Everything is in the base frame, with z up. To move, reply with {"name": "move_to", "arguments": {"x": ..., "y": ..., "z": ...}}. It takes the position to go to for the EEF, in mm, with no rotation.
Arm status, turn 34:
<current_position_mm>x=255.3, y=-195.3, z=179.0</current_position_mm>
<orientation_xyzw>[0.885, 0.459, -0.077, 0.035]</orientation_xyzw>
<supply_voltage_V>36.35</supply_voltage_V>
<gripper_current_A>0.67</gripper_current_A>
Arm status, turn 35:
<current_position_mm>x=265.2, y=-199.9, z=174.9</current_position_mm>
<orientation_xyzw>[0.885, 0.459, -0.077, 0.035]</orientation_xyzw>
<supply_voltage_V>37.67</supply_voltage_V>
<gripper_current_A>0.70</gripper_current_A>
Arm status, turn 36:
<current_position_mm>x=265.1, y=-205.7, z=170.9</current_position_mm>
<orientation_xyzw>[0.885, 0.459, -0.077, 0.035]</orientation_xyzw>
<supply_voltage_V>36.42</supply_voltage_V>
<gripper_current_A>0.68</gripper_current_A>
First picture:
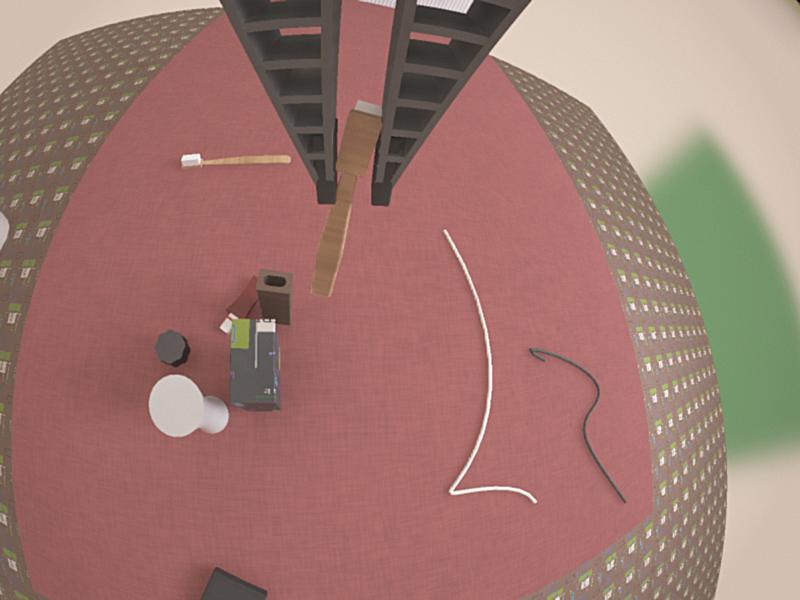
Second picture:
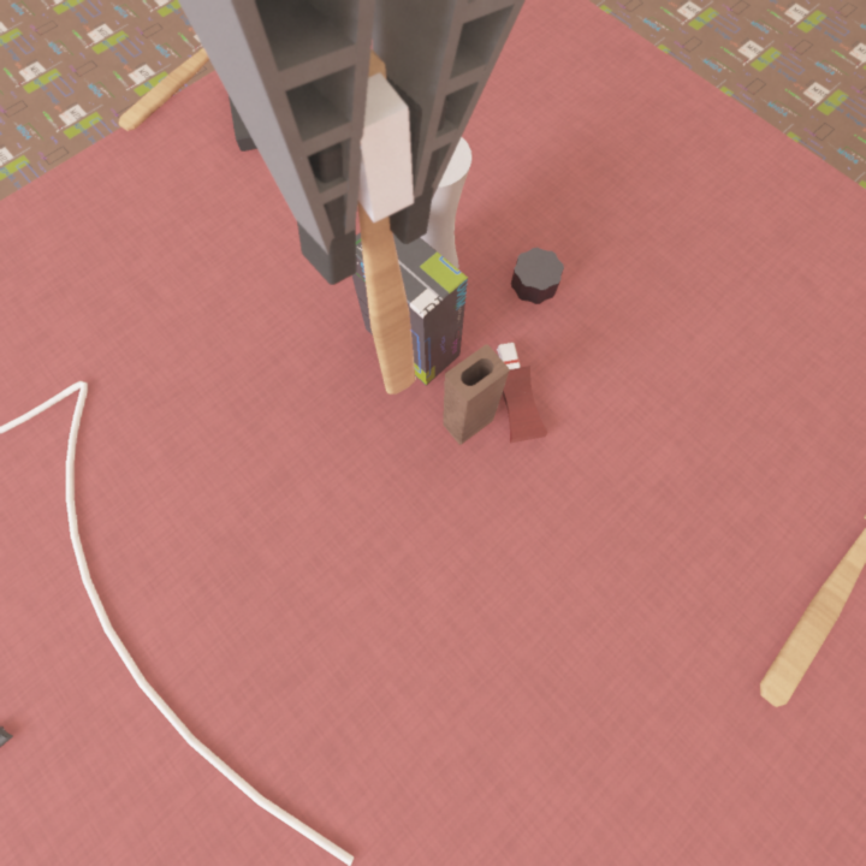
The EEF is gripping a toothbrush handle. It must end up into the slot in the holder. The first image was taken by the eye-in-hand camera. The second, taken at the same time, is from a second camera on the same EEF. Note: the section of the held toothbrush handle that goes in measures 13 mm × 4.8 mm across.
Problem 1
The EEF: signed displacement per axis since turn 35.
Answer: x=-0.1, y=-5.8, z=-4.0
